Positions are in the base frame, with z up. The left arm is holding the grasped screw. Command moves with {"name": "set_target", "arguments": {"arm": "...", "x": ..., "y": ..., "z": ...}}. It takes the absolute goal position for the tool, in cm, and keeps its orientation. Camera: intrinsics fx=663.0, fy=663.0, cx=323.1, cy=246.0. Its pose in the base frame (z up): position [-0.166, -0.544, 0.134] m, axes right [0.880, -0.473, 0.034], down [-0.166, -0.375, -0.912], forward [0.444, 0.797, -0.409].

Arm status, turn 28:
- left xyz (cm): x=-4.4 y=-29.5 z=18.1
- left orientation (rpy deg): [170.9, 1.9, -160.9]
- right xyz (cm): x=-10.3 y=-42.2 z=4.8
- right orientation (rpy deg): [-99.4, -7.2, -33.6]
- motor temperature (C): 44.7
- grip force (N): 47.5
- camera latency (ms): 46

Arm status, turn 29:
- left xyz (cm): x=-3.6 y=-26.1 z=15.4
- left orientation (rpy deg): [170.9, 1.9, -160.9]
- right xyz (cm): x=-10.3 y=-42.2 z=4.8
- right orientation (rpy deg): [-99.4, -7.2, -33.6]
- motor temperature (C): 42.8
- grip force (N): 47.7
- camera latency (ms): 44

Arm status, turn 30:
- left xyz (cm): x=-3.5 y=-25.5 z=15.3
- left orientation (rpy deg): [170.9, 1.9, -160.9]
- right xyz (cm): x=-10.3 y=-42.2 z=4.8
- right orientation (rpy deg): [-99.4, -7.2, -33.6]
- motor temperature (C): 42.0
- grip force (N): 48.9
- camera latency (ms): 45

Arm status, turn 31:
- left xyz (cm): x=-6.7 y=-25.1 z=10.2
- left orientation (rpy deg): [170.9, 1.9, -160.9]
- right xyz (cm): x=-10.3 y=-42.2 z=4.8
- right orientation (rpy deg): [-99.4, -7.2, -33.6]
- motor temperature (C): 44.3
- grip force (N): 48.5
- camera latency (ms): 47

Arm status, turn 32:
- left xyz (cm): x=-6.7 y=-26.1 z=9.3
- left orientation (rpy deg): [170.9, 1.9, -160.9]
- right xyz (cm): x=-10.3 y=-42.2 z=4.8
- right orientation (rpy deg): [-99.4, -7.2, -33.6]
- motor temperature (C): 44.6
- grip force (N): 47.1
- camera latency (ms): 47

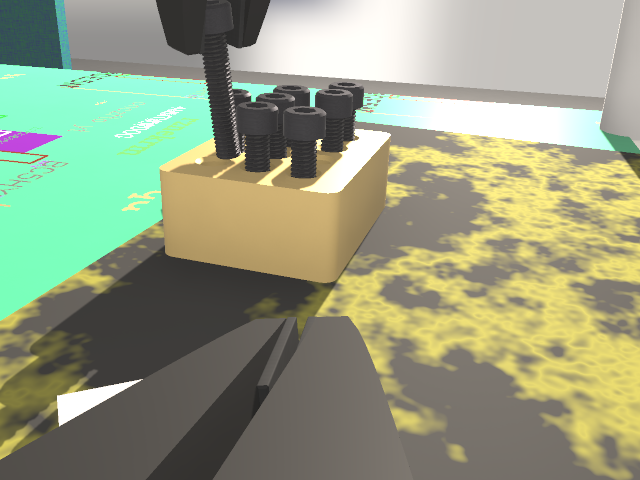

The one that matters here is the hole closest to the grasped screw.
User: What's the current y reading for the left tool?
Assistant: -26.1 cm
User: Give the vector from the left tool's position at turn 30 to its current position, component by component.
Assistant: x=-3.2 y=-0.6 z=-6.0
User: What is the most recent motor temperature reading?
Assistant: 44.6 C
